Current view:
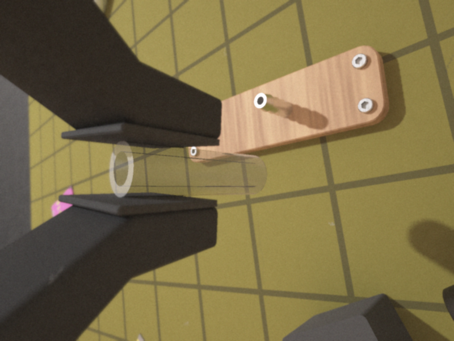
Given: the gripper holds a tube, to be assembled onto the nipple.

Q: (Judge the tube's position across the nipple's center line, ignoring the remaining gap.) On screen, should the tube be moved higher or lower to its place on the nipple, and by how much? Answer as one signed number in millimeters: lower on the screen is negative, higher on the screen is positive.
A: +22.8 mm
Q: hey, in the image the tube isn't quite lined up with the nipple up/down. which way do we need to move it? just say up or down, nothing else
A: up
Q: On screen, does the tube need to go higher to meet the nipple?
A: Yes
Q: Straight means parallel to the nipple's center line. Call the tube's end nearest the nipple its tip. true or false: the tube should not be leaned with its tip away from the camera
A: false
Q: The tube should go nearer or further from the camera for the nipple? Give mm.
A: Further, 16.4 mm.
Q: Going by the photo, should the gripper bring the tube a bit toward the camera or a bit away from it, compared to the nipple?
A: A bit away from the camera, 16.4 mm.
